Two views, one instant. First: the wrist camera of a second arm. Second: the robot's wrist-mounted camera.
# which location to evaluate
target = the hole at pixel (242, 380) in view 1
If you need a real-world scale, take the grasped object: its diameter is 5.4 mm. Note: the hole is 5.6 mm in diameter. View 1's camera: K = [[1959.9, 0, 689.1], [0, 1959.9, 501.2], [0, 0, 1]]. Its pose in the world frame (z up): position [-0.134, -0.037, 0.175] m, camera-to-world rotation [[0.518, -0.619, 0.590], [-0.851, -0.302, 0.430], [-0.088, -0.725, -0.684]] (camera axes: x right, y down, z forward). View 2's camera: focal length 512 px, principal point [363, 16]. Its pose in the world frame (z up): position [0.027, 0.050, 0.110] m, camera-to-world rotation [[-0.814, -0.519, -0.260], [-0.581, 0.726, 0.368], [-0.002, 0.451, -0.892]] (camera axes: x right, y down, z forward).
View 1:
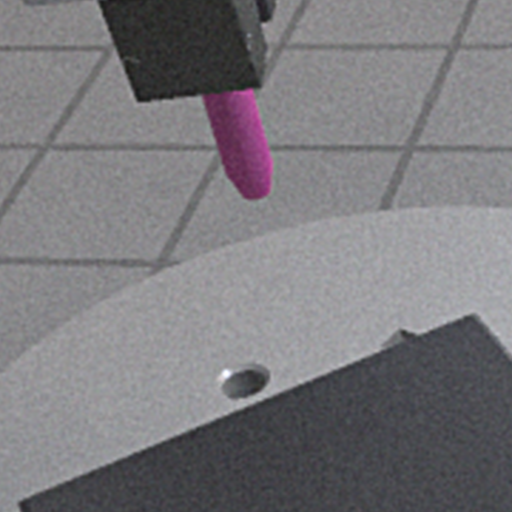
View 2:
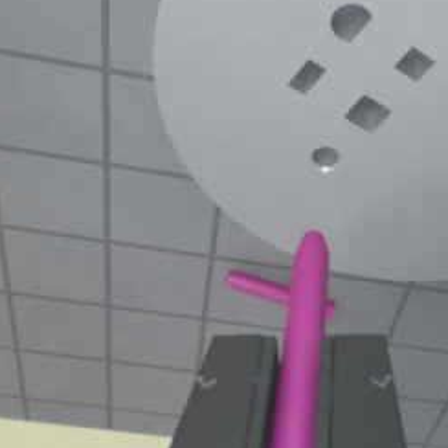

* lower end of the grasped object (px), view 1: [256, 191]
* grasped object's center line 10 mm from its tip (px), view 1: [233, 116]
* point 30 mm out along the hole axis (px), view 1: [177, 175]
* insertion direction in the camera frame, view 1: [0.09, 0.72, 0.68]
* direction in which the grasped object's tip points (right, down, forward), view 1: [0.09, 0.72, 0.69]
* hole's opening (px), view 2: [325, 159]
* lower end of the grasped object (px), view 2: [313, 237]
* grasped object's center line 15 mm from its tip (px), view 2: [304, 331]
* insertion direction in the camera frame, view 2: [0.00, -0.45, 0.89]
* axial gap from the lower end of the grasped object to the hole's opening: 26.9 mm
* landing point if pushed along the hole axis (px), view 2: [325, 129]
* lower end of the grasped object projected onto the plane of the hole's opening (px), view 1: [308, 374]

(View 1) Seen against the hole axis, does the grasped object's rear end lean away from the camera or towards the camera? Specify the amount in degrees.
0 degrees

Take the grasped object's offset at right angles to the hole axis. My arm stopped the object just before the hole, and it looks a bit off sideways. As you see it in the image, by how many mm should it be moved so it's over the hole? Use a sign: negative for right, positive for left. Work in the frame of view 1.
+7.8 mm

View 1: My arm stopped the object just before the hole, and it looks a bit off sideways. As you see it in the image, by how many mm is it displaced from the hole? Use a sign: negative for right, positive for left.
-7.8 mm

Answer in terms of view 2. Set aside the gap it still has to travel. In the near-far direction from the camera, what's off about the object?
It's too near the camera.

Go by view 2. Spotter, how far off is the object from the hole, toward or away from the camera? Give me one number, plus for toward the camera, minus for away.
+8.1 mm
